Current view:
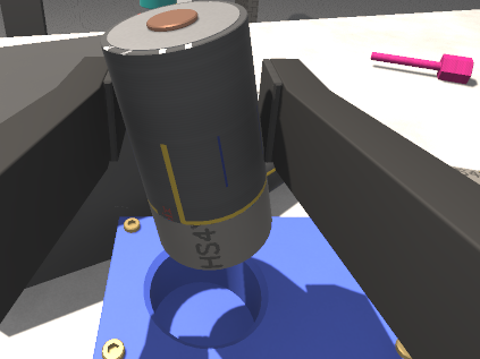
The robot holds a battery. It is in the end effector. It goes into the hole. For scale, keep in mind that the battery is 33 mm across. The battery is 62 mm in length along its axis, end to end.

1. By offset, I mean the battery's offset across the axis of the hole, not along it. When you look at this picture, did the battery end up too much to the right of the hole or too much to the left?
right

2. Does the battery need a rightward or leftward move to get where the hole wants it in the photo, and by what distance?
Leftward, 1.7 mm

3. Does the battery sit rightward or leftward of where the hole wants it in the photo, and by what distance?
Rightward, 1.7 mm

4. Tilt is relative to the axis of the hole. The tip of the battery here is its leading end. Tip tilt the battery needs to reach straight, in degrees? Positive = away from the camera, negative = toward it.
-2.6°

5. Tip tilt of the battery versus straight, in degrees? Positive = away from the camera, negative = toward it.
+2.6°

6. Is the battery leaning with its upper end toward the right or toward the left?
Its upper end is leaning toward the left.

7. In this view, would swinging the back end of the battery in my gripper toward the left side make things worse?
Yes
